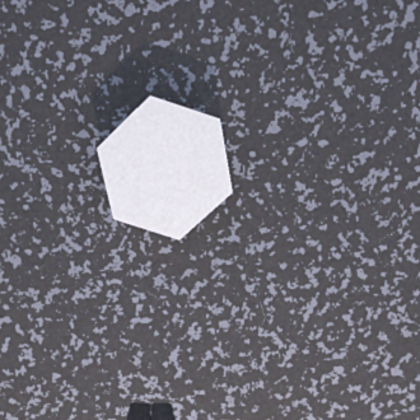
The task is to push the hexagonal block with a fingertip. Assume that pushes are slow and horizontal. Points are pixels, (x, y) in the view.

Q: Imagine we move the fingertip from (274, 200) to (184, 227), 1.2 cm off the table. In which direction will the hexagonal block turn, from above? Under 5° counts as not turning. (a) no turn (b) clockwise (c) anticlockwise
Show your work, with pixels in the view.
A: In the view, it goes mostly left.
The center of mass is at (164, 171).
The push's line passes below the center of mass.
Pushing left, below the center of mass, turns it clockwise.
Answer: b
